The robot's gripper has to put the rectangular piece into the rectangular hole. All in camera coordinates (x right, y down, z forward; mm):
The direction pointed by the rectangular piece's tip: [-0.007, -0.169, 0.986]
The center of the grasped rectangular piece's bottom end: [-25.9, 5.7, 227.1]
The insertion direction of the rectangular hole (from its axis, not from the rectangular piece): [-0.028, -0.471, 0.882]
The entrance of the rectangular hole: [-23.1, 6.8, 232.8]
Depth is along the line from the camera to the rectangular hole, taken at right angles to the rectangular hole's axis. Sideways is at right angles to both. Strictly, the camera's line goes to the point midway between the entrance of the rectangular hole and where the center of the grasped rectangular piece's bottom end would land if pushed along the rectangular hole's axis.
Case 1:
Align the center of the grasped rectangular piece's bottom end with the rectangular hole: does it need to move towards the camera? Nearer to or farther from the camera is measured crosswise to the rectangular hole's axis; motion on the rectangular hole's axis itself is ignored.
No

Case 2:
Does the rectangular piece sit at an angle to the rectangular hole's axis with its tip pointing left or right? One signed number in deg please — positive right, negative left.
+4

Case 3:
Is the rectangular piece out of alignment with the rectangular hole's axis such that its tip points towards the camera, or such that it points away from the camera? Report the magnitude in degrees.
18° away

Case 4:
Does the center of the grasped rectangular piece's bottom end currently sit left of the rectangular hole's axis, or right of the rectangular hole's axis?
Left
